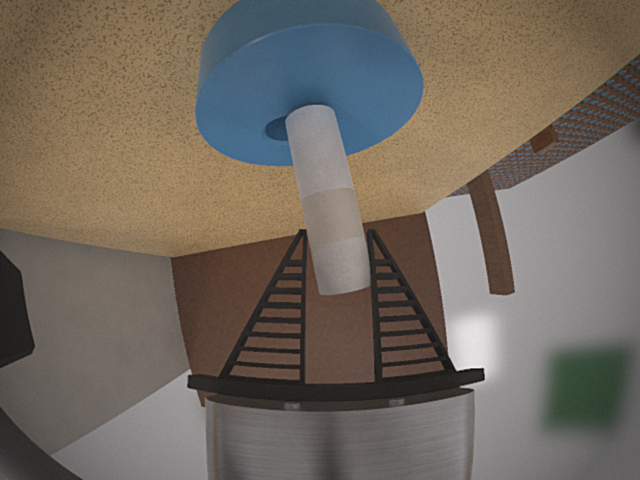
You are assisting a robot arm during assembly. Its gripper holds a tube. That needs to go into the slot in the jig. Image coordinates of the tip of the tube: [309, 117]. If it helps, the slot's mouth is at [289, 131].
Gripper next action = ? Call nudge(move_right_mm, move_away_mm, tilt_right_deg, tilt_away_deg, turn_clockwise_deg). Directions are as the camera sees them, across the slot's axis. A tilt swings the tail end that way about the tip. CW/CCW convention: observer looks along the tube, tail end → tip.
nudge(-12.3, 18.4, -2, -5, 0)
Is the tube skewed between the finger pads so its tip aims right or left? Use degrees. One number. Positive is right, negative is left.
-12
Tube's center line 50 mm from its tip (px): [330, 208]
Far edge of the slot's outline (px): [292, 142]
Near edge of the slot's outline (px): [286, 117]
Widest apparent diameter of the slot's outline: 49 px
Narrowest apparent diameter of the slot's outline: 26 px
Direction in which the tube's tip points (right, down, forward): [-0.20, -0.98, 0.05]
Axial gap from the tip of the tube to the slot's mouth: 5.1 mm
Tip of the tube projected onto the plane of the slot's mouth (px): [308, 109]
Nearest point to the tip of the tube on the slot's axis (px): [290, 138]
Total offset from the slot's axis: 22.2 mm
